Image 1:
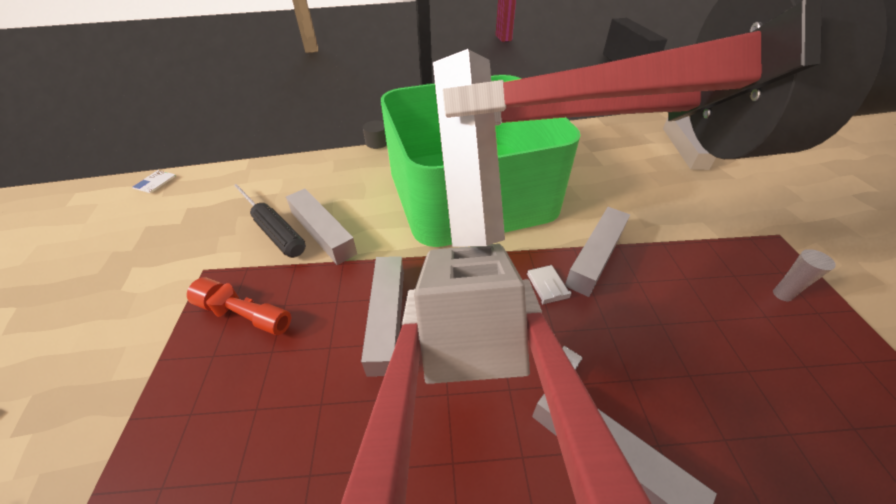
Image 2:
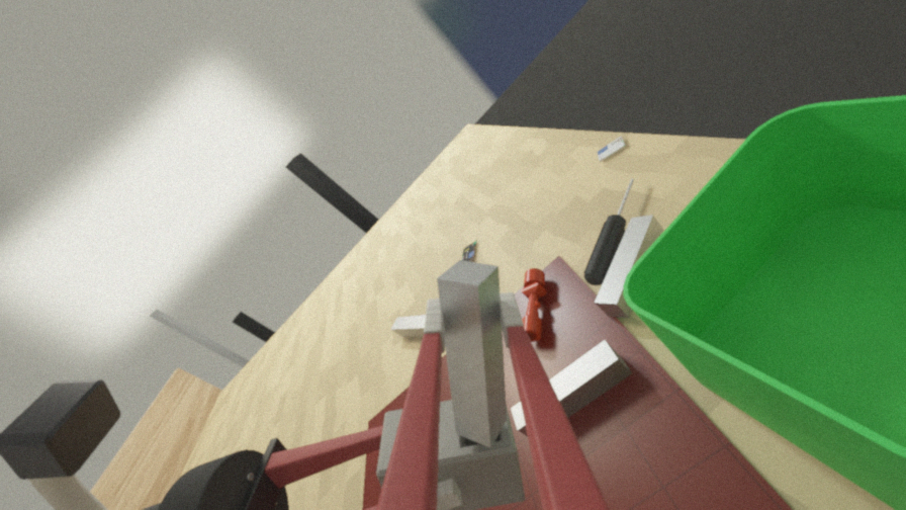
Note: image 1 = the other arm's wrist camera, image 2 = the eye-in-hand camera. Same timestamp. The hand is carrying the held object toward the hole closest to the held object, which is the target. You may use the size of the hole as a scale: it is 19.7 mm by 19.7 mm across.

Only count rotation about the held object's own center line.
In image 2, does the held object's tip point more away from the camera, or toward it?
Away
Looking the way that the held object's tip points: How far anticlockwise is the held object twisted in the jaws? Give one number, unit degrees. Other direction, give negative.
-31
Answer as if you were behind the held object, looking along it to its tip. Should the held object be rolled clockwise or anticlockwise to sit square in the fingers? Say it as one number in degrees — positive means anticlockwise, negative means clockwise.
31
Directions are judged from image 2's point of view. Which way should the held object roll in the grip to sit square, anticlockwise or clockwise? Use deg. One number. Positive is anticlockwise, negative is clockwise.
31
